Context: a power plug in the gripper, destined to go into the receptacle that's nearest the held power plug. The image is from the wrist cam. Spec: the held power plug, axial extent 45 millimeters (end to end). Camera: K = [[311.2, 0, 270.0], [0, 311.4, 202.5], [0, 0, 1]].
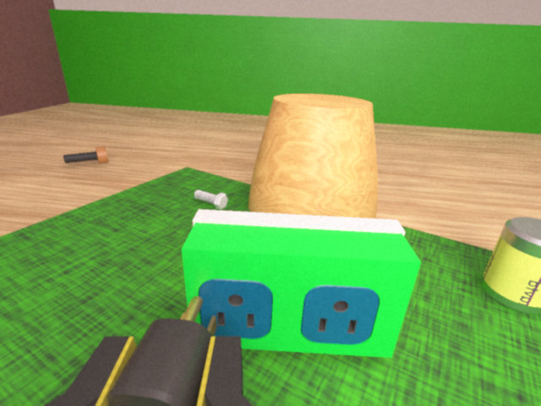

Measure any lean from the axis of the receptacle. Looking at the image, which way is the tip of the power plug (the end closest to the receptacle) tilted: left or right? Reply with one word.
right

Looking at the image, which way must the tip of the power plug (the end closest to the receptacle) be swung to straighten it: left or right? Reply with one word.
left

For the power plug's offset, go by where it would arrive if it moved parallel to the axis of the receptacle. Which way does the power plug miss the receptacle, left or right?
left
